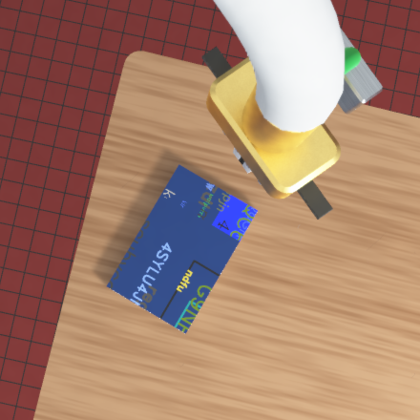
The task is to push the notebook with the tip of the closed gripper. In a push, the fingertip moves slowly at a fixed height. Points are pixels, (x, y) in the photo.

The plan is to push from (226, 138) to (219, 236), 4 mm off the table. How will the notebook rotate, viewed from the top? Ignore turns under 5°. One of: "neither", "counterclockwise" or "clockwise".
clockwise
